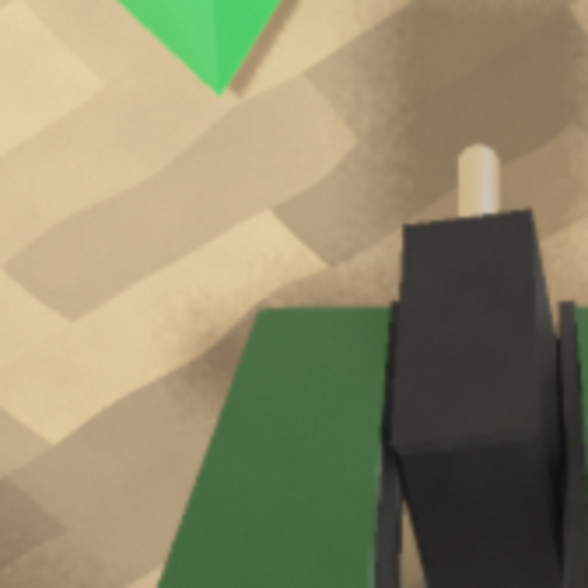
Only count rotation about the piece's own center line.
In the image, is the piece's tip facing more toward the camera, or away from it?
Away
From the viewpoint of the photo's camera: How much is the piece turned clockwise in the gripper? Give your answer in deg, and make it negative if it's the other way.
-9
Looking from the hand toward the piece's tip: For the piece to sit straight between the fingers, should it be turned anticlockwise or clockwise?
Clockwise
